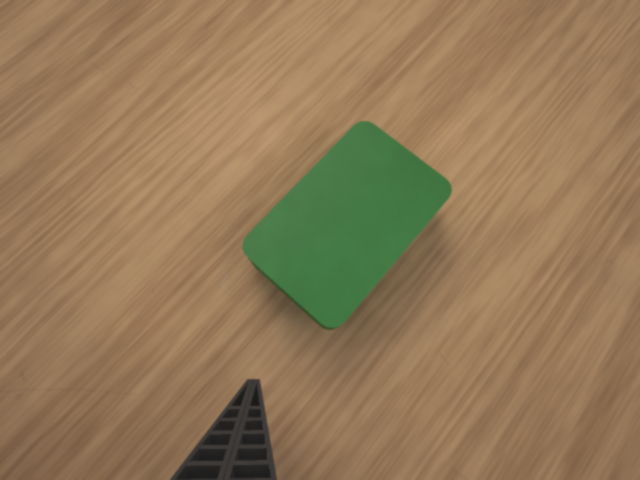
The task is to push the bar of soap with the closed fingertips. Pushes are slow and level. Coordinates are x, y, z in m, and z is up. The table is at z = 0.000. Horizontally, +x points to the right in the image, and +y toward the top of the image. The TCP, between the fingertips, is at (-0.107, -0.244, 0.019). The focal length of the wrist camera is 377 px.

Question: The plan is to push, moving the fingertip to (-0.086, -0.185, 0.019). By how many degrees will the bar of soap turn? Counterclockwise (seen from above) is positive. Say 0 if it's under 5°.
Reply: -9
